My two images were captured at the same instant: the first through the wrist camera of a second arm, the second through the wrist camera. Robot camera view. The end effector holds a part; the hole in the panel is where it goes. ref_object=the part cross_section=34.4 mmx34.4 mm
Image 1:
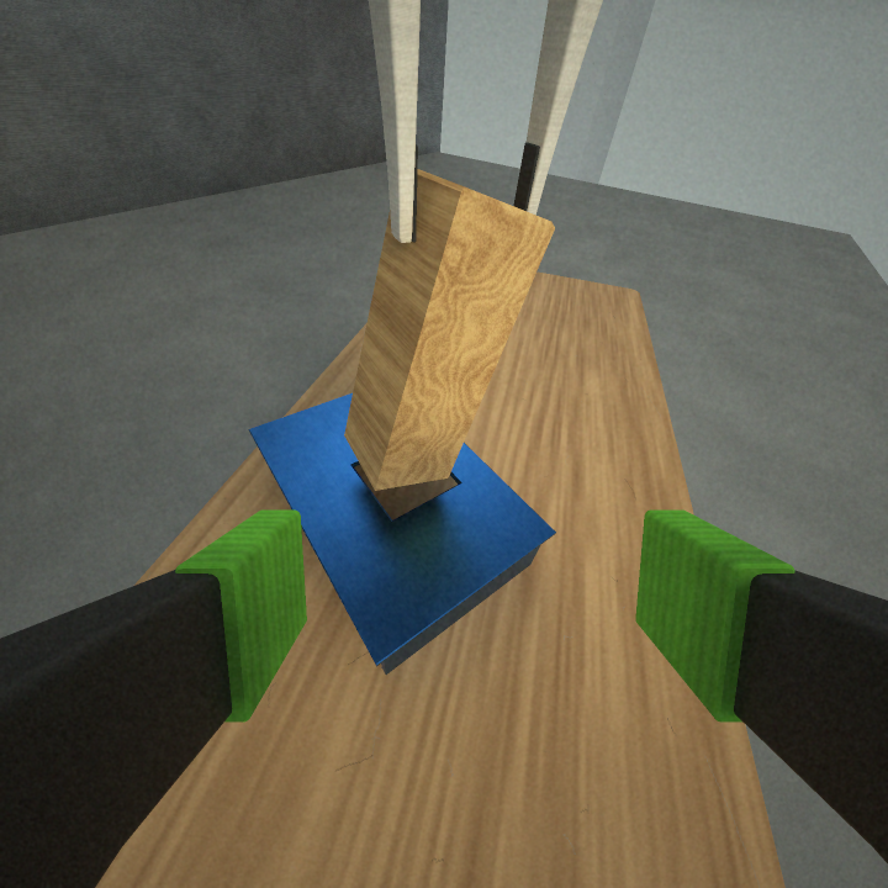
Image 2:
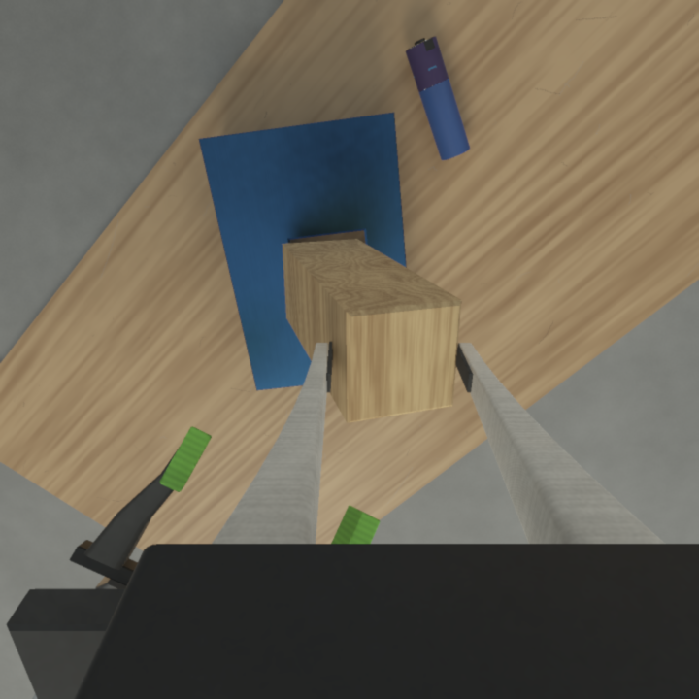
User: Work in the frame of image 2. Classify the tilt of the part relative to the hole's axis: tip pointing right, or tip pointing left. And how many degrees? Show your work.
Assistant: Tip at (320, 278)
50 mm back along its center line: (353, 310)
If it were straight, that would be at (314, 318)
The difference has a component of 37.6 px right
At about 2.68 px/mm, that's 37.6 / 2.68 = 14.0 mm
Its tail end leans asin(14.0 / 50) = 16° that way, so its tip points left
Answer: Left, 16°
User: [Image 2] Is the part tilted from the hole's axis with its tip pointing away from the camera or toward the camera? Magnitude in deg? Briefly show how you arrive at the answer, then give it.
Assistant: Tip at (320, 278)
50 mm back along its center line: (353, 310)
If it were straight, that would be at (314, 318)
The difference has a component of 10.5 px toward the camera
At about 2.5 px/mm, that's 10.5 / 2.5 = 4.2 mm
Its tail end leans asin(4.2 / 50) = 5° that way, so its tip points away from the camera
Answer: Away, 5°
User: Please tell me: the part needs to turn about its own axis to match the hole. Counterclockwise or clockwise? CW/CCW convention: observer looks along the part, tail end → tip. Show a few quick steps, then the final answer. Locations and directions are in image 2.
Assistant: Across its tip, its midline runs from (286, 281) to (353, 275)
Matched to the hole, that would run from (287, 285) to (353, 271)
So it's rolled about 7° clockwise
Answer: Counterclockwise
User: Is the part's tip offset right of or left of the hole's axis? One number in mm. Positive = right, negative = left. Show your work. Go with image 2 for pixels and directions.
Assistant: Tip at (320, 278), hole at (332, 271)
Gap along the axis ≈ 12.1 mm
Pushed straight in, it lands at (322, 270)
Its miss has a component of 9.9 px left
Scale that way ≈ 2.08 px/mm
Offset = 9.9 / 2.08 = 4.8 mm
Answer: -4.8
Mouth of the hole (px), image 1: (405, 473)
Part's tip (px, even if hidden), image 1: (395, 458)
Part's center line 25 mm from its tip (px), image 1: (410, 410)
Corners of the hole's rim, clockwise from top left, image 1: (353, 465), (416, 436), (459, 482), (392, 519)
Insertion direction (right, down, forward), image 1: [-0.08, 0.70, 0.71]
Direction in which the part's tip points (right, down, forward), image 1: [-0.31, 0.78, 0.55]
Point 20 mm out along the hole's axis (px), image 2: (330, 284)
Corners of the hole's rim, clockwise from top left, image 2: (289, 240), (364, 230), (372, 301), (301, 309)
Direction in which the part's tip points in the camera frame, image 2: [-0.29, -0.37, 0.88]
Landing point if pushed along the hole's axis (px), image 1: (395, 476)
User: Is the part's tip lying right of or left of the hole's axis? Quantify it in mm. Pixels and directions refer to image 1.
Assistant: Left, 4.5 mm
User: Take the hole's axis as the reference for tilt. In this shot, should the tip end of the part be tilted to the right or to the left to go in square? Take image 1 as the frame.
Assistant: It should be tilted to the right.
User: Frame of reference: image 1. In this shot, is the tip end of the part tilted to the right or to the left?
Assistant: It's tilted to the left.
